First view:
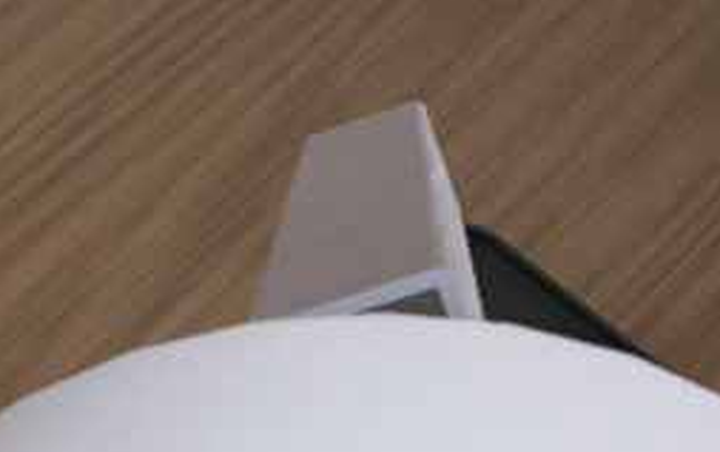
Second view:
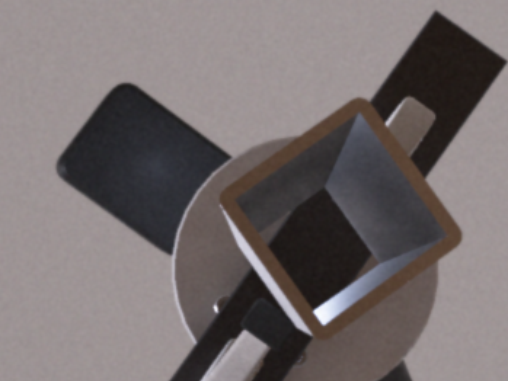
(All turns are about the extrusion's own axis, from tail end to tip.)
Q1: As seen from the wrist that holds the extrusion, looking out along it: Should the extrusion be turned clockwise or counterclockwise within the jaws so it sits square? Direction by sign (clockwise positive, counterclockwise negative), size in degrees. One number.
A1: 19
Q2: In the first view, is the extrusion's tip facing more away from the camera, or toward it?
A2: away
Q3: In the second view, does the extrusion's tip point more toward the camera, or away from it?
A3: toward
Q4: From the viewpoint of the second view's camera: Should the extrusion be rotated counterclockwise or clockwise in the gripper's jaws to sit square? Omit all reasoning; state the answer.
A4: counterclockwise
